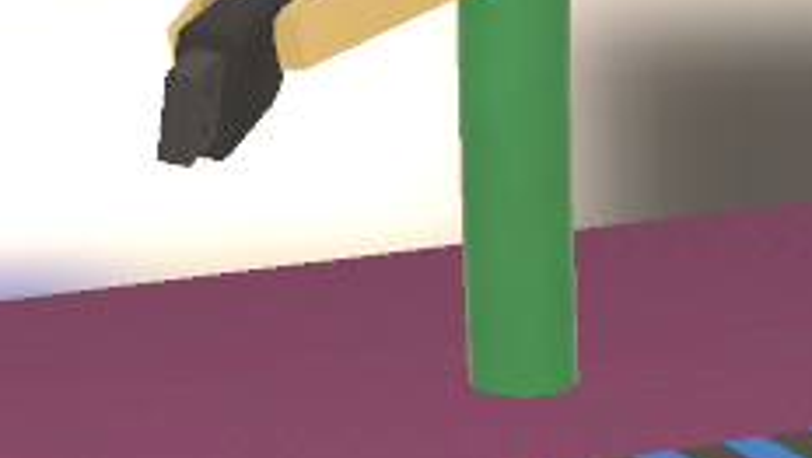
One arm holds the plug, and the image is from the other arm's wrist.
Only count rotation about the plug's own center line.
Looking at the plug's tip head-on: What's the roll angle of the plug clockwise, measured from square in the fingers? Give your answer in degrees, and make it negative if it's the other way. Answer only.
+18
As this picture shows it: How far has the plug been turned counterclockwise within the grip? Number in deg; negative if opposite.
-18
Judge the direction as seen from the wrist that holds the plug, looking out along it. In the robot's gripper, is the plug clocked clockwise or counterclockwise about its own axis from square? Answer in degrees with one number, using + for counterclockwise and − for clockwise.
+18
